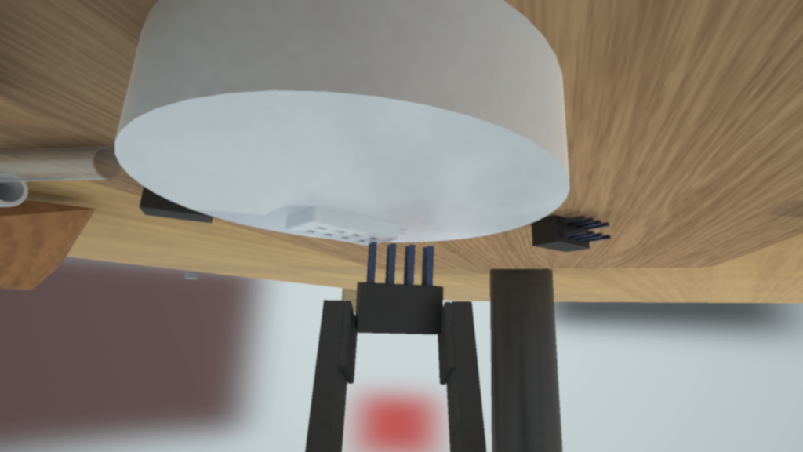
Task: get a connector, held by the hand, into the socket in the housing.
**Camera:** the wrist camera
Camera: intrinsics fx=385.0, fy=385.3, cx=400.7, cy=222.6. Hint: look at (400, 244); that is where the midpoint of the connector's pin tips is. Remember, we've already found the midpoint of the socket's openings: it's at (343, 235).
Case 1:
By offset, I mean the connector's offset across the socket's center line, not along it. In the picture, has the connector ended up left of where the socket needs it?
No
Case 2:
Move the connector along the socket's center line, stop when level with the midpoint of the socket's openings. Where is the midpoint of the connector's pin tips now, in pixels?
(400, 242)
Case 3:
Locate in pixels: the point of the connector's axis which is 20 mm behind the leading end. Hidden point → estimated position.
(397, 320)
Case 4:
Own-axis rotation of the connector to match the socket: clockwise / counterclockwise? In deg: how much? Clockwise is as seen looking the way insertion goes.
Clockwise, 29°
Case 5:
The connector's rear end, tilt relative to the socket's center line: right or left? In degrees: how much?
0°
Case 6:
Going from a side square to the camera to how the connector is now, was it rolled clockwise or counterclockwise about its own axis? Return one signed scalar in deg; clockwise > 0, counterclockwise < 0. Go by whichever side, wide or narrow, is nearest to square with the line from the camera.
10
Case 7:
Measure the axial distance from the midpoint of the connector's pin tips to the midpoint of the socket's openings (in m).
0.0006 m
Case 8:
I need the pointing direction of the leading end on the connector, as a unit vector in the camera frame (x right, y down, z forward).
[0.05, -0.99, 0.14]
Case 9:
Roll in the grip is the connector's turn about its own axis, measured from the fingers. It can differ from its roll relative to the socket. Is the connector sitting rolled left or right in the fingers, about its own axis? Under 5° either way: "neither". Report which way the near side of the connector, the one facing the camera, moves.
Right
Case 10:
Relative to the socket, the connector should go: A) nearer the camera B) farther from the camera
A
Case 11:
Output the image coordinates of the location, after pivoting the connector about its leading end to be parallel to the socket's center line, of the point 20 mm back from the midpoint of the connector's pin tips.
(397, 321)
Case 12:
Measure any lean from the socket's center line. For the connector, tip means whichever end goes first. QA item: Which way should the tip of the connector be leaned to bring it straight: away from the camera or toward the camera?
The tip should be leaned 6° away from the camera.
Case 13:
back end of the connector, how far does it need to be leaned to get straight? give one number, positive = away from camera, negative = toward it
-6°
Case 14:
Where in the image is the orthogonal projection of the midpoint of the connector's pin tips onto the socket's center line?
(343, 237)
